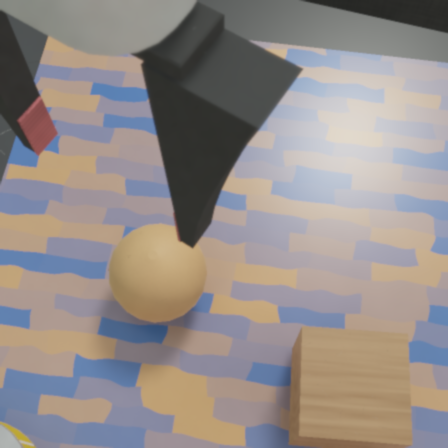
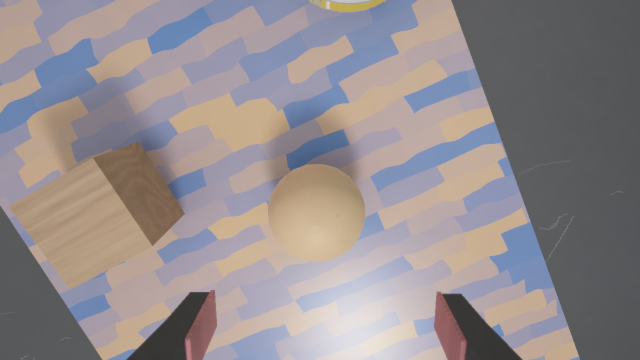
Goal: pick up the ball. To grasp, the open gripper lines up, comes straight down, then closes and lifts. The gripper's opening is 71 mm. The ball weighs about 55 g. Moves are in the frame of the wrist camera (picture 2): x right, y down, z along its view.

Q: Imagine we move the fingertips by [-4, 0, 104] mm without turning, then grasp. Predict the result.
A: It slips out of the fingers as they lift.
